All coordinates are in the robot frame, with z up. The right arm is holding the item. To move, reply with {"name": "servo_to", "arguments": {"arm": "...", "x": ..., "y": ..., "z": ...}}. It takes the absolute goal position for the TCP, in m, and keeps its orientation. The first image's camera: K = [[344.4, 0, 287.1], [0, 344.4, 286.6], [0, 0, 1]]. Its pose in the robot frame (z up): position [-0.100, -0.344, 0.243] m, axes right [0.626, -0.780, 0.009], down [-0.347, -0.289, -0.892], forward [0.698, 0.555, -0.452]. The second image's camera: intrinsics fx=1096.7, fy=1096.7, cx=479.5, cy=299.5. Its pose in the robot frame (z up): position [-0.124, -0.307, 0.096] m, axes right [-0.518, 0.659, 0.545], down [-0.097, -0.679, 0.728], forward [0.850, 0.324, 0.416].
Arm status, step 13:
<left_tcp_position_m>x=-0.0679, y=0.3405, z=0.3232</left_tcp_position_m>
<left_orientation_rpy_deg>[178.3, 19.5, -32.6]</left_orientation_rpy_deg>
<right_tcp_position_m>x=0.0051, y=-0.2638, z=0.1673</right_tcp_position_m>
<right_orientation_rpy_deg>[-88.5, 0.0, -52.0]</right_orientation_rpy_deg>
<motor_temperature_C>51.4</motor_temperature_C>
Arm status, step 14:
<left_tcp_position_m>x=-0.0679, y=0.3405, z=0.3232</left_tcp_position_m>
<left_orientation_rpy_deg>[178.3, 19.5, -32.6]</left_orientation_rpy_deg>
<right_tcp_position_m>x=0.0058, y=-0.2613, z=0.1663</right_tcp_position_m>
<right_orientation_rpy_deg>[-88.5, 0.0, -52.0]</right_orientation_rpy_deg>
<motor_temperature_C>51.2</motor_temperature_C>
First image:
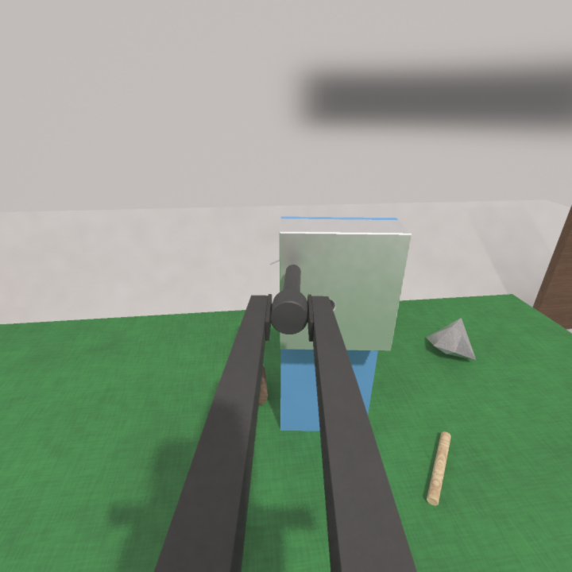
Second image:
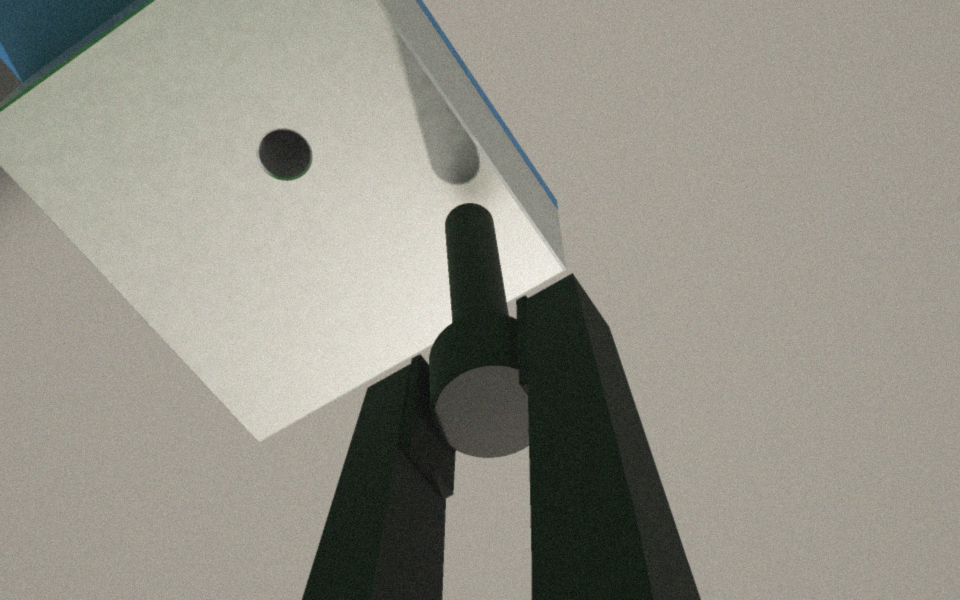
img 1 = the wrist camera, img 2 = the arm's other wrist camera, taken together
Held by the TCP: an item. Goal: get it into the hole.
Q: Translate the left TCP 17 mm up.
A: {"name": "servo_to", "arguments": {"arm": "left", "x": -0.0679, "y": 0.3405, "z": 0.3402}}

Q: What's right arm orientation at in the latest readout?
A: [-88.5, 0.0, -52.0]

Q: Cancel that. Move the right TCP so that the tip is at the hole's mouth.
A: {"name": "servo_to", "arguments": {"arm": "right", "x": 0.0245, "y": -0.2737, "z": 0.1404}}

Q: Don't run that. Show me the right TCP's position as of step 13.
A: x=0.0051, y=-0.2638, z=0.1673
